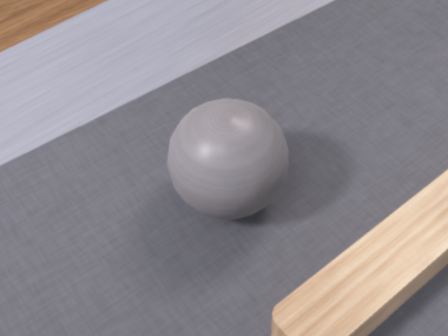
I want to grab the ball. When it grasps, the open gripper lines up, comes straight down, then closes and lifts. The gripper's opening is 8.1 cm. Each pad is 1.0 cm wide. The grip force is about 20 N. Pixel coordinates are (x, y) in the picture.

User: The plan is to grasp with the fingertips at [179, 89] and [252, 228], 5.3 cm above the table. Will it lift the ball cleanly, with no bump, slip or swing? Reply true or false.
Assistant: false
